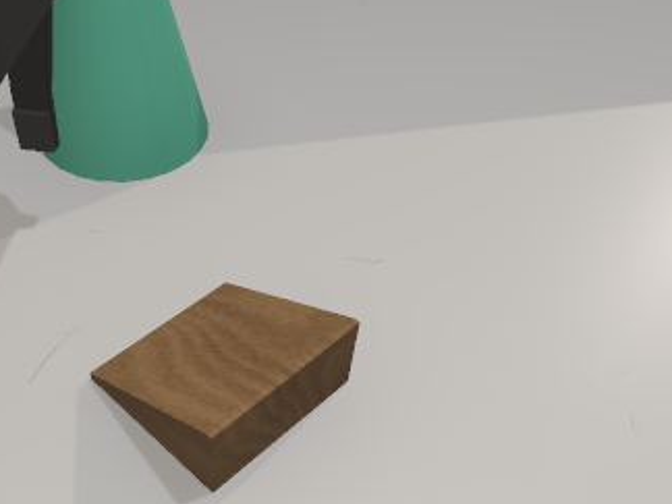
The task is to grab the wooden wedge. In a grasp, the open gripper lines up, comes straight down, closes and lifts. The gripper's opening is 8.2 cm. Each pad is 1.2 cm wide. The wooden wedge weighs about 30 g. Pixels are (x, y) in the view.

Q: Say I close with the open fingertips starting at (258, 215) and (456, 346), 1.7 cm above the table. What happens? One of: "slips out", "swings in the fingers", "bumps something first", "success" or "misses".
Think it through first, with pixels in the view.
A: Way in: clear.
Between the pads: nothing. They close 1.5 cm to the side of it.
Answer: misses
